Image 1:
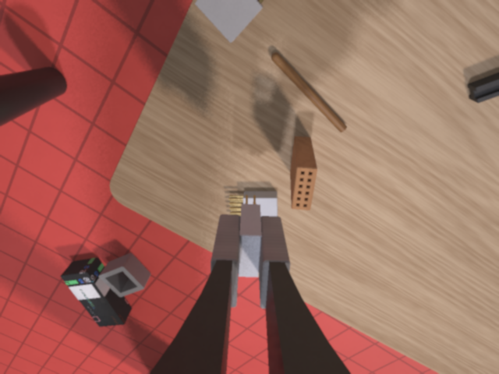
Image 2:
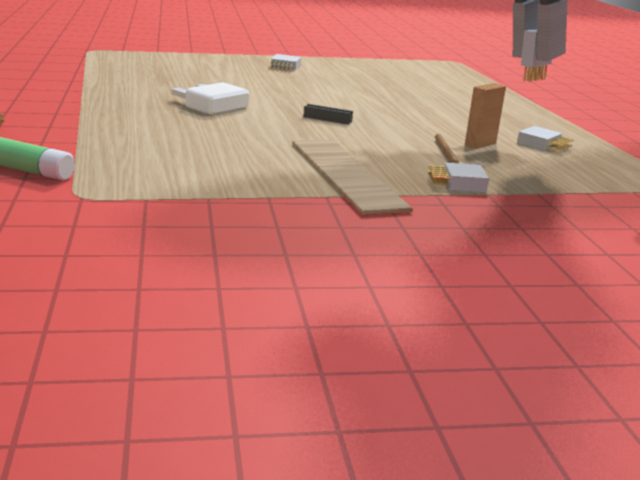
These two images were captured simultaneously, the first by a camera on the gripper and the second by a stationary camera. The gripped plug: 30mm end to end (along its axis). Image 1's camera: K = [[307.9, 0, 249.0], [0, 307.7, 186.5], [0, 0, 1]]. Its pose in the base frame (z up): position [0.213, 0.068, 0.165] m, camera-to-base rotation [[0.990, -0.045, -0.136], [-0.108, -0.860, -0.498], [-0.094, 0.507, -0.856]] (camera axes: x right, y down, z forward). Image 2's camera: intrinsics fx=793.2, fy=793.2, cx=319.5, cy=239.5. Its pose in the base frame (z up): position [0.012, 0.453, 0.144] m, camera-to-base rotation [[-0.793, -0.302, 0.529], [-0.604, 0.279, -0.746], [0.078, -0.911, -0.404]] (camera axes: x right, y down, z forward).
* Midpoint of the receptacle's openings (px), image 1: (303, 189)
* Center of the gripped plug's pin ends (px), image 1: (249, 211)
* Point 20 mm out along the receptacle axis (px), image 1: (306, 214)
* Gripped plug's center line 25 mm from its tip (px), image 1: (249, 249)
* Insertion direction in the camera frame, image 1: [0.09, -0.51, 0.86]
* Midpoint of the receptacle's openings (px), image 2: (490, 86)
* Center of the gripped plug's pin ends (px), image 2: (534, 80)
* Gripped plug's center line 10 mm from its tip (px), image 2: (536, 63)
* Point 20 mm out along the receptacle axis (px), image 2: (495, 53)
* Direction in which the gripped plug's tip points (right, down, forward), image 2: [-0.03, 0.94, 0.34]
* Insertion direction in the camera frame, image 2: [-0.08, 0.91, 0.40]
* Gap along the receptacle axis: 7.8 mm
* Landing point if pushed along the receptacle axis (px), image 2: (532, 93)
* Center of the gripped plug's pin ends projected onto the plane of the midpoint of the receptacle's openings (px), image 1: (251, 202)

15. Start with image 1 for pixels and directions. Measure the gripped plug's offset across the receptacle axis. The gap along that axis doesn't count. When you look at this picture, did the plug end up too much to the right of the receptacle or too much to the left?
left

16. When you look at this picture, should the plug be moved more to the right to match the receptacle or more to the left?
right

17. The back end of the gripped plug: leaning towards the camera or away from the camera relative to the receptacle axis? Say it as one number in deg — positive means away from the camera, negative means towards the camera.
1

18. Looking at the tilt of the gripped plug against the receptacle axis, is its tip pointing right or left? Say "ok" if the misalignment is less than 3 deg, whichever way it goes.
Left

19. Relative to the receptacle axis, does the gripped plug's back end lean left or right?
Right

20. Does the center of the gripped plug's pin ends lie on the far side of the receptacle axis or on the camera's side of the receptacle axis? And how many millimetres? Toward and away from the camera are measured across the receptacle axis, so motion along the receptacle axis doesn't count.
Far side, 8.2 mm

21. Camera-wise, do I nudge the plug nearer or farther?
nearer

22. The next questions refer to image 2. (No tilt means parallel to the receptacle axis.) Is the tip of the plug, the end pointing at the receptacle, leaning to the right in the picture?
Yes

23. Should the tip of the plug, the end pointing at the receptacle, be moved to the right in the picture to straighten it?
No
